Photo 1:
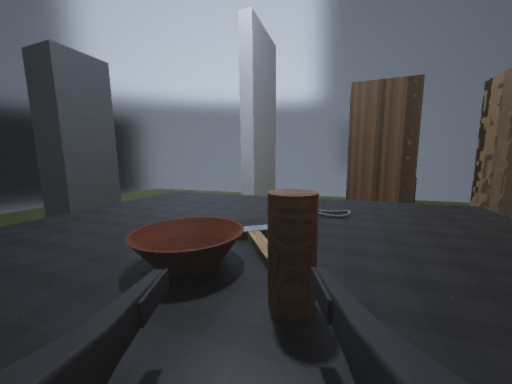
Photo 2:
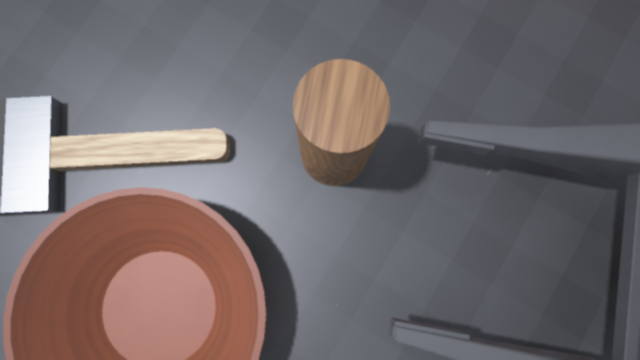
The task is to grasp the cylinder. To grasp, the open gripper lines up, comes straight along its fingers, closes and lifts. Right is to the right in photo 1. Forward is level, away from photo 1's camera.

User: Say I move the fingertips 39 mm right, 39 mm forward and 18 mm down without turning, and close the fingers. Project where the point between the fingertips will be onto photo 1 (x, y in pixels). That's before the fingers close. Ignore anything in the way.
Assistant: (292, 273)

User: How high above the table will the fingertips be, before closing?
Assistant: 29 mm

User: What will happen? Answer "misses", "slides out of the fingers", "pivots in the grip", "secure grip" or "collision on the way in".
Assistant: secure grip

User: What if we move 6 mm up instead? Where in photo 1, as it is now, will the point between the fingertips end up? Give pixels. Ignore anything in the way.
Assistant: (239, 267)

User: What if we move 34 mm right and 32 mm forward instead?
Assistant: (287, 255)
